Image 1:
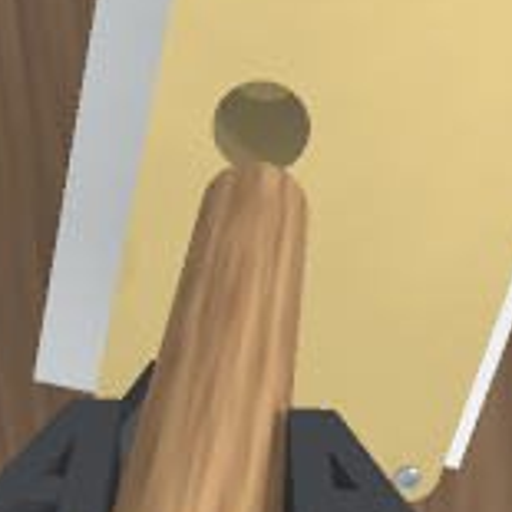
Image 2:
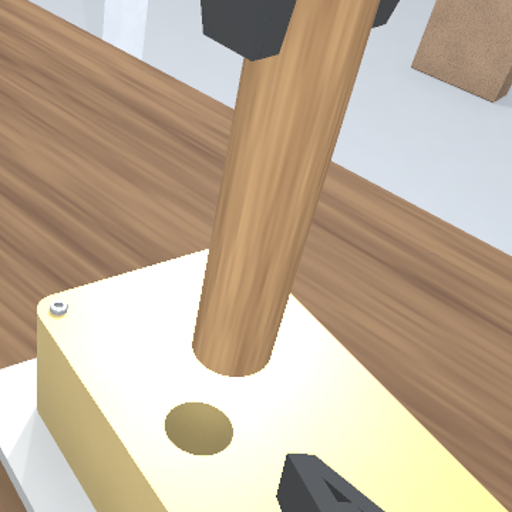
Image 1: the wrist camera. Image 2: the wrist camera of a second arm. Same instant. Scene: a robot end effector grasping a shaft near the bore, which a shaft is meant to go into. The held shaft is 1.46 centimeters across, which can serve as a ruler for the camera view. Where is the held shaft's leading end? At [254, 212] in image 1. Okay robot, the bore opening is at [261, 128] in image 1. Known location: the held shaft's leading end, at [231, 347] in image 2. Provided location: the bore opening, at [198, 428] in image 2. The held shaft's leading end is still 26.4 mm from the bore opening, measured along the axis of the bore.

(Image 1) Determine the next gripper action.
Swing the shaft's rear end 2 degrees right, pivoting on its tip. Move the shaft 2.5 mm toward the camera. Then push it straight in.
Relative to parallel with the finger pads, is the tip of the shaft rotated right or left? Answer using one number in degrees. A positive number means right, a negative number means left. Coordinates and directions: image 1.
5
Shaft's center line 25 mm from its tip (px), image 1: [239, 297]
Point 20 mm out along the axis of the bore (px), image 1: [257, 177]
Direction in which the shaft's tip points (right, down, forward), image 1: [0.07, -0.49, 0.87]
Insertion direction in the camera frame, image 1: [0.02, -0.49, 0.87]
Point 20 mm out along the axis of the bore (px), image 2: [215, 363]
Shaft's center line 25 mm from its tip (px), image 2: [257, 239]
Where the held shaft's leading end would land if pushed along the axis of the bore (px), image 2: [206, 435]
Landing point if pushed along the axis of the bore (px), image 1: [260, 144]
